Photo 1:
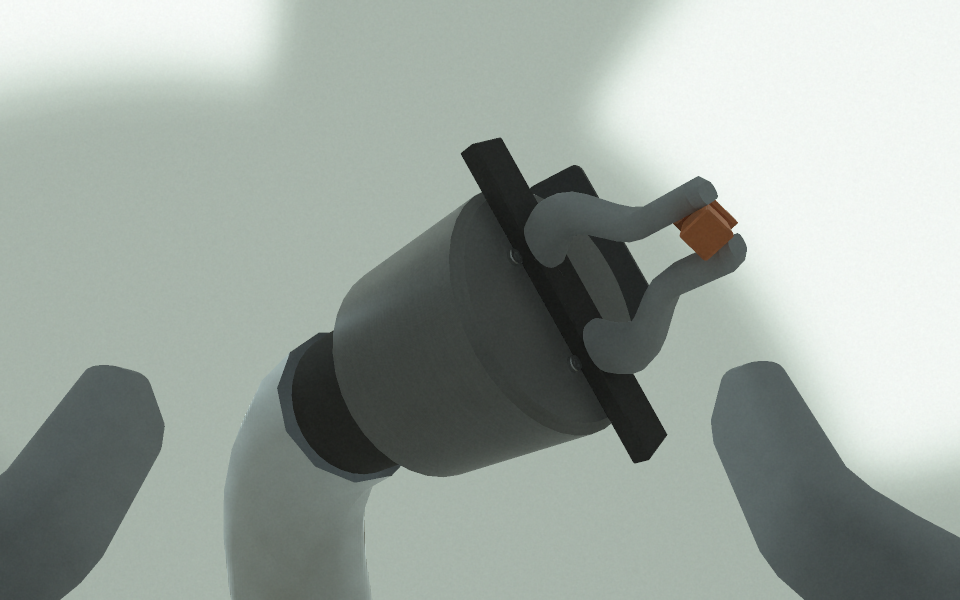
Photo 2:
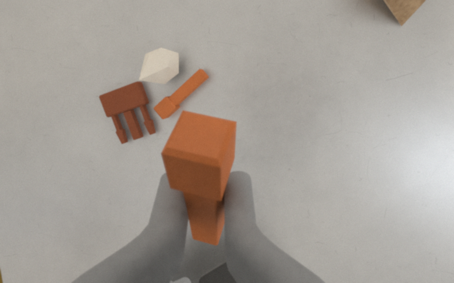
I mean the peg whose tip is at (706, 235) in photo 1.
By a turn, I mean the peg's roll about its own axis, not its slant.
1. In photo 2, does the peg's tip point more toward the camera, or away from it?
Away
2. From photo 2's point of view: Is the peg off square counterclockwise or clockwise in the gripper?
Clockwise
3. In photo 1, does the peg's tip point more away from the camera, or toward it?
Toward
